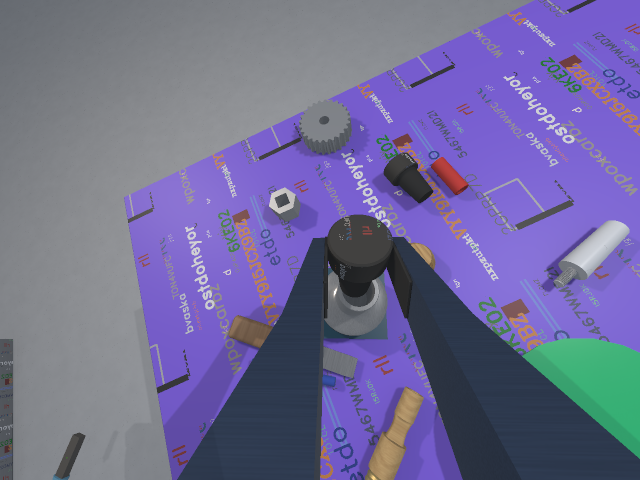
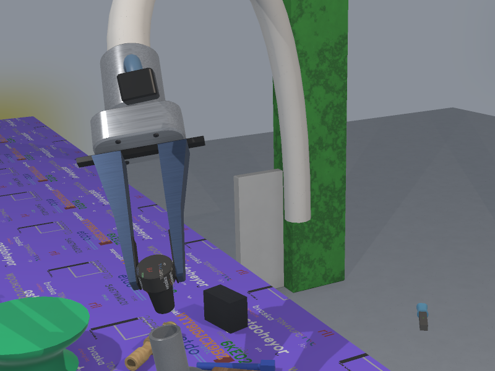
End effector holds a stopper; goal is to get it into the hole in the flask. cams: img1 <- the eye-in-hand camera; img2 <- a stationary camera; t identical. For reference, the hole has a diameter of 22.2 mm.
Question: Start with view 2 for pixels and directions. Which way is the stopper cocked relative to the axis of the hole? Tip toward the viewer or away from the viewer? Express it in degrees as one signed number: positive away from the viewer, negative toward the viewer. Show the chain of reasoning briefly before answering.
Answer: If it were straight, the stopper would be seen about 66° from end-on
It's seen about 48° from end-on
Its back end leans 66 - 48 = 18° toward the viewer, so its tip points away from the viewer
=> 18

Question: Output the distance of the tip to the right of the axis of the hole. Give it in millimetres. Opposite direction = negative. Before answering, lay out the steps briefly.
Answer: Tip at (164, 306), hole at (164, 331)
Gap along the axis ≈ 23.4 mm
Pushed straight in, it lands at (169, 330)
Its miss has a component of 5.4 px to the right
Scale that way ≈ 1.17 px/mm
Offset = 5.4 / 1.17 = 4.6 mm
=> 4.6
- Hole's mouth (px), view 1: (358, 290)
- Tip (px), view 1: (354, 283)
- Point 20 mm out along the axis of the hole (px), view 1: (361, 285)
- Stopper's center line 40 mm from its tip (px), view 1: (359, 245)
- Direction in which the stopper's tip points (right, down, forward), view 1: [0.04, 0.59, 0.81]
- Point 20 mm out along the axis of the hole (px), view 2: (160, 311)
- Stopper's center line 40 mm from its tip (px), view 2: (155, 271)
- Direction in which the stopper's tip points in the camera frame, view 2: [0.13, 0.82, 0.56]
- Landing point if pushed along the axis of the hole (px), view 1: (351, 289)

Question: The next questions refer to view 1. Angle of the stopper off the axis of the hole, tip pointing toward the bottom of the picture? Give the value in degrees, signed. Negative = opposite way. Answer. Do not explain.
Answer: 18

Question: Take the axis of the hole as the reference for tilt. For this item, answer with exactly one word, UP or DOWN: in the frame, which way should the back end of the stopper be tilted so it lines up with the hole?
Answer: DOWN
